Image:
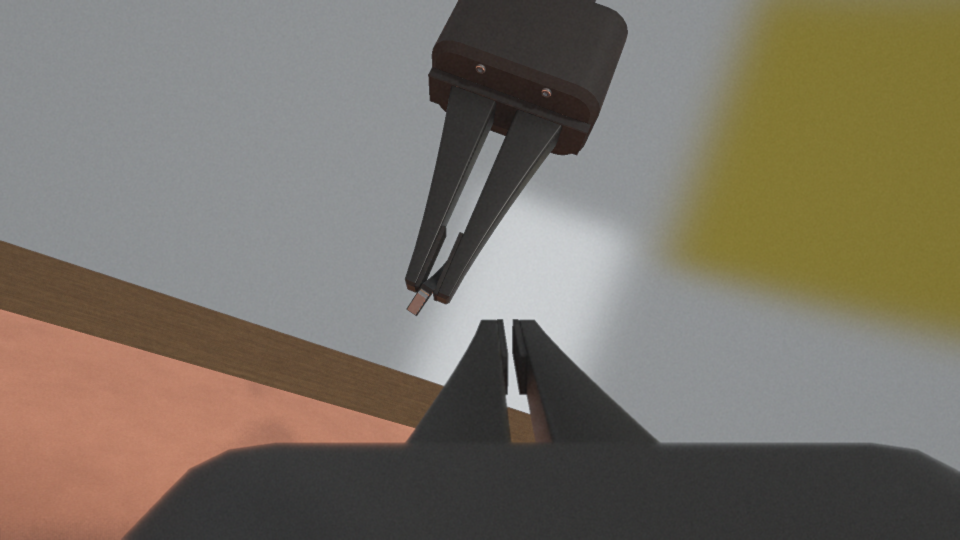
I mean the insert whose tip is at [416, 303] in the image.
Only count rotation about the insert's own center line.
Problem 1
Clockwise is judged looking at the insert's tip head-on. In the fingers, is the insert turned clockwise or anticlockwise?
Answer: clockwise

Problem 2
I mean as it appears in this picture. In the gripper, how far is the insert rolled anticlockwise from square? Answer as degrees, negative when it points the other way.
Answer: -13.5

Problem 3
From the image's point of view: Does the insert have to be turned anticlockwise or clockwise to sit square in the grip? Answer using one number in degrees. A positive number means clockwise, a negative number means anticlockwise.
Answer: -13.5
